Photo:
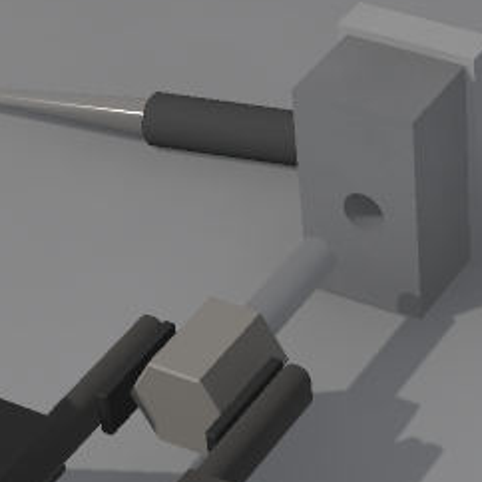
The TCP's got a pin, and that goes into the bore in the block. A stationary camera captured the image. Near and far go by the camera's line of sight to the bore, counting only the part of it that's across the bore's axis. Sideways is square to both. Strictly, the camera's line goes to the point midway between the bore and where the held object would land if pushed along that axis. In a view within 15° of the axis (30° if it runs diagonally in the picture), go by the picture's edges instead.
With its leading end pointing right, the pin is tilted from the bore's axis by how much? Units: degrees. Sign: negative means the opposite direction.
-0.2
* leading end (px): x=320, y=252
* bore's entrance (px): x=363, y=212
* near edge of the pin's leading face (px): x=328, y=243
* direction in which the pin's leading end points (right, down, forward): [0.48, -0.53, 0.70]
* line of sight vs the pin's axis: 48.8°
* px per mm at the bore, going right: 5.0
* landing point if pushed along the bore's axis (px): x=360, y=209
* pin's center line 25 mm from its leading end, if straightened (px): x=253, y=326
